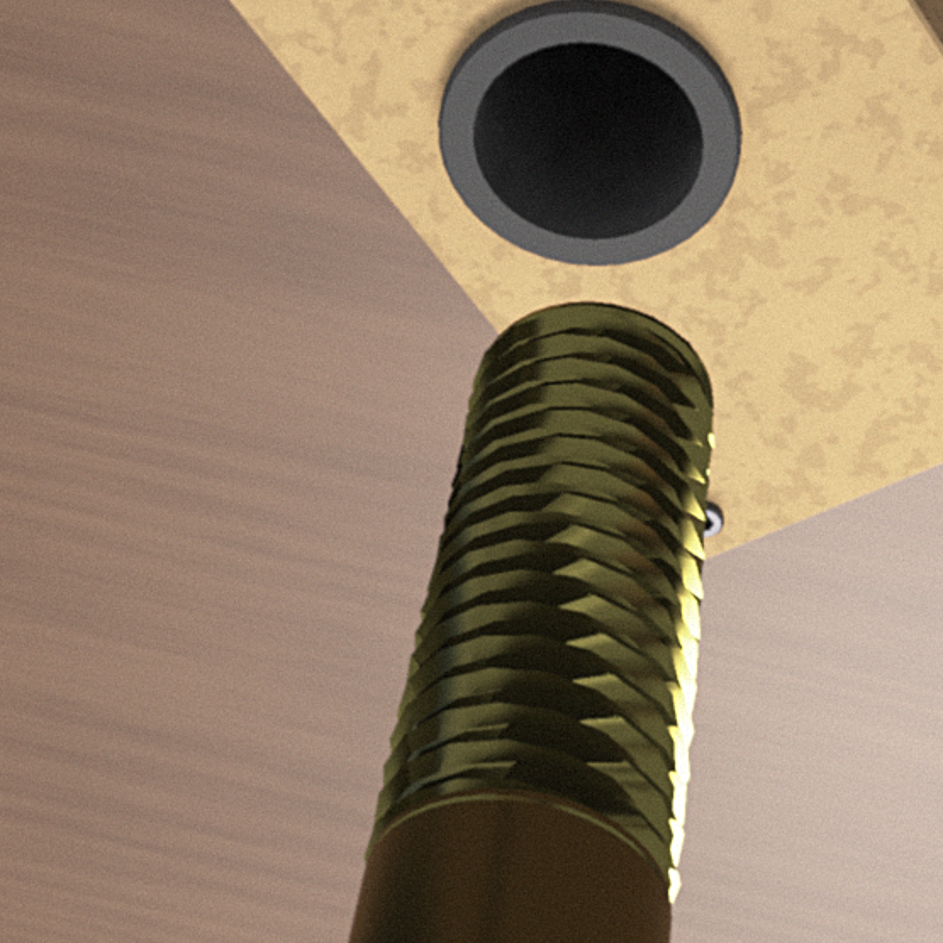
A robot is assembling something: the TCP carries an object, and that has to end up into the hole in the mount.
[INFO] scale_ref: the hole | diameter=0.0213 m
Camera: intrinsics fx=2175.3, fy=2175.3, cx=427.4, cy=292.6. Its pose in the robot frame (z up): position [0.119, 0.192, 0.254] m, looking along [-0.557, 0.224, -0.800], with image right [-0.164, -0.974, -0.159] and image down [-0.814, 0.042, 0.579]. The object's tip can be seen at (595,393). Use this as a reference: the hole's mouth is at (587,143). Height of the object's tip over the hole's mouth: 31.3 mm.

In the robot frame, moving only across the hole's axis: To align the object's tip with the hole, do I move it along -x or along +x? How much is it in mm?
+x, 4.7 mm

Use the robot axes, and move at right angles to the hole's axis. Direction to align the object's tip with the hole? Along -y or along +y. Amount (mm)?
+y, 3.2 mm

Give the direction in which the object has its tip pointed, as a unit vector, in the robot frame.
[0.00, 0.00, -1.00]

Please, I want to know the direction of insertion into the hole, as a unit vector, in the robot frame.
[0.00, 0.00, -1.00]

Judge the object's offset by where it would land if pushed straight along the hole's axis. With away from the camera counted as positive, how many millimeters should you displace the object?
-3.7 mm

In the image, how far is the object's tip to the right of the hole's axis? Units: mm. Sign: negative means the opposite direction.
+4.4
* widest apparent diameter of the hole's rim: 231 px
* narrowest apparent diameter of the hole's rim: 195 px
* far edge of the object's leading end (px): (580,476)
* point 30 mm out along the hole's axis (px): (550,338)
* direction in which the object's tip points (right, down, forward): [0.16, -0.58, 0.80]
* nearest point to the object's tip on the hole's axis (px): (548,347)
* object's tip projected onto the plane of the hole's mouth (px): (628,185)
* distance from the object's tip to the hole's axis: 5.7 mm
